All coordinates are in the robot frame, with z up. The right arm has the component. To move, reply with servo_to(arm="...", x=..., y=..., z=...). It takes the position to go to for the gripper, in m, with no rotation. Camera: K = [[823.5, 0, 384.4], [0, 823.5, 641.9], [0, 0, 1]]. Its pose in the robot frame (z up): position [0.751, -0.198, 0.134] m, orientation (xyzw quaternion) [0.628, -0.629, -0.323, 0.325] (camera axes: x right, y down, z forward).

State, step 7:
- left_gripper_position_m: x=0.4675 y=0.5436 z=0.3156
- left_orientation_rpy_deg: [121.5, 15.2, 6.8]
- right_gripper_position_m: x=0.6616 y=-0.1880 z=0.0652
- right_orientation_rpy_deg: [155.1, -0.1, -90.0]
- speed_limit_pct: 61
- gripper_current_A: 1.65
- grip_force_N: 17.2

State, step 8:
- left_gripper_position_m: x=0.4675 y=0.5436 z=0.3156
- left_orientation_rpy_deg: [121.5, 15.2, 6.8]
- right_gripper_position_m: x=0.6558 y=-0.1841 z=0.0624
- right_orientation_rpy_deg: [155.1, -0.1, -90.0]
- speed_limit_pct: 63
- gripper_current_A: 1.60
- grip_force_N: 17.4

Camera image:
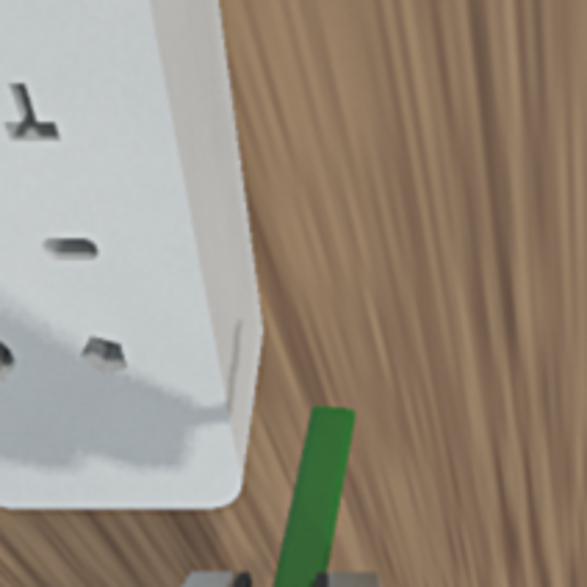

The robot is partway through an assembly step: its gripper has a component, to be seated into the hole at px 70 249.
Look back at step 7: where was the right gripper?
x=0.6616 y=-0.1880 z=0.0652

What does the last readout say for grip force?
17.4 N

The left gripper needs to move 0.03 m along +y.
servo_to(arm="left", x=0.4675, y=0.5736, z=0.3156)
